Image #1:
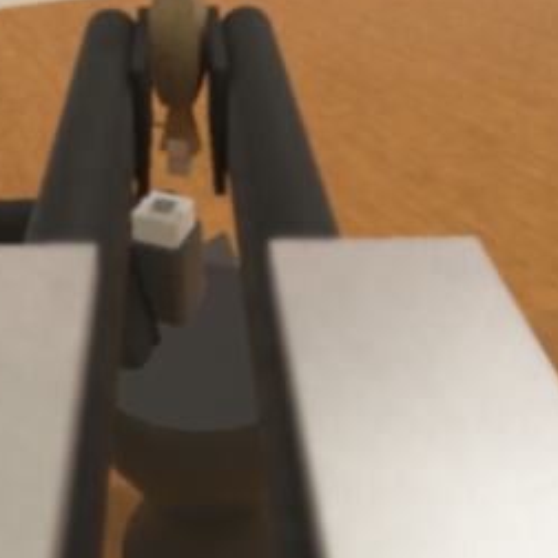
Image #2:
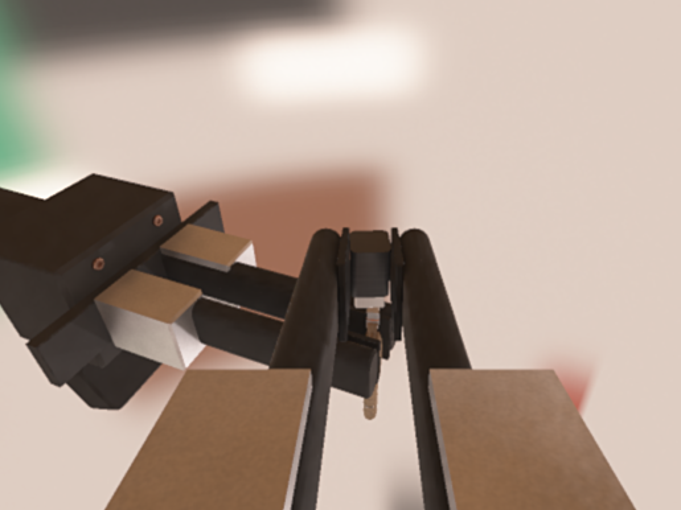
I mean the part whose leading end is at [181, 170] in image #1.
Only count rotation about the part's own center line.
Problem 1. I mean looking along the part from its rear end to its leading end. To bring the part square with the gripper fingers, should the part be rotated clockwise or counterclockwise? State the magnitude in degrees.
Counterclockwise, 18°
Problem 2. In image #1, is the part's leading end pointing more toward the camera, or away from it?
Away
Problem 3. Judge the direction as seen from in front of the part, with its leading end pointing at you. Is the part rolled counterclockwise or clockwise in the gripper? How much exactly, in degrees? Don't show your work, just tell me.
Counterclockwise, 18°
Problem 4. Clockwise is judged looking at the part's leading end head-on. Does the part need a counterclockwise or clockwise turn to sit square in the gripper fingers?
Clockwise
